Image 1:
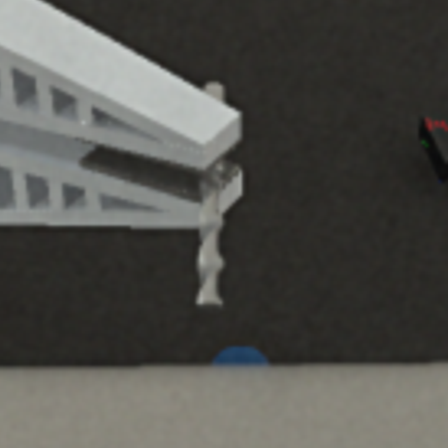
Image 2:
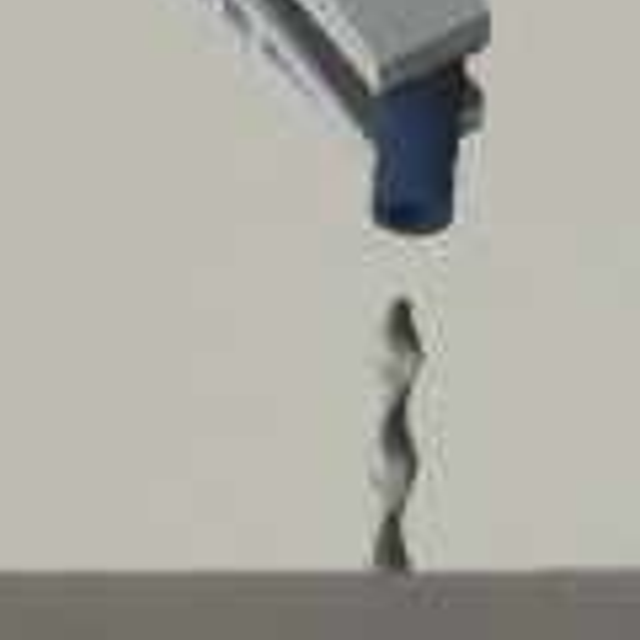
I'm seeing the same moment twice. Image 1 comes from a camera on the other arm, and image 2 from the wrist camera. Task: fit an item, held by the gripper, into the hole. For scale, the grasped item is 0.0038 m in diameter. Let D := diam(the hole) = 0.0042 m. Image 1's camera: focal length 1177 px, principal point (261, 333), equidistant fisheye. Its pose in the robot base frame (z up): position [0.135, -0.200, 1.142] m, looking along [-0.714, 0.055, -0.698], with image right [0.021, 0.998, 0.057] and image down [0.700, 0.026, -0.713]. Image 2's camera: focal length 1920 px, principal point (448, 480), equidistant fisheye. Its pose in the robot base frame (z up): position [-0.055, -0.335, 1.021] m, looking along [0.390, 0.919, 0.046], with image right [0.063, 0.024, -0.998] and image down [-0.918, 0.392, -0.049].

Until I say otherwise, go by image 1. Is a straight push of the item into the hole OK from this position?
No. Tilt the item's tail end 2 degrees towards the camera, pivoting on its leading end. Shift the item 3.9 mm right. Then push it straight in.

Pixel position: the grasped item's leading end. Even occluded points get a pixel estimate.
(210, 307)

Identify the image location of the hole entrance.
(240, 365)

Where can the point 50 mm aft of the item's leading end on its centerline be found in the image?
(213, 111)

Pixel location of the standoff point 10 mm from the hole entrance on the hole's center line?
(239, 311)

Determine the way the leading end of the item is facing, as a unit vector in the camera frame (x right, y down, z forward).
[0.02, 0.68, -0.73]

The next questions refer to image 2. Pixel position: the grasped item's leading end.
(401, 307)

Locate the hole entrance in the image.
(411, 215)

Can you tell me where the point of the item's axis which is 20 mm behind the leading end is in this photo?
(390, 538)

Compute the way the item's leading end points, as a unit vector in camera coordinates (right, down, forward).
[0.03, -0.92, 0.39]

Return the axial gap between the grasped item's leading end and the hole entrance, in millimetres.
11.1 mm

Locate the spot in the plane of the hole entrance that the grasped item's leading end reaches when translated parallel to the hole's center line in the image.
(412, 191)

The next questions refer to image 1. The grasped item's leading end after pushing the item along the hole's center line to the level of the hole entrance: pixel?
(209, 366)
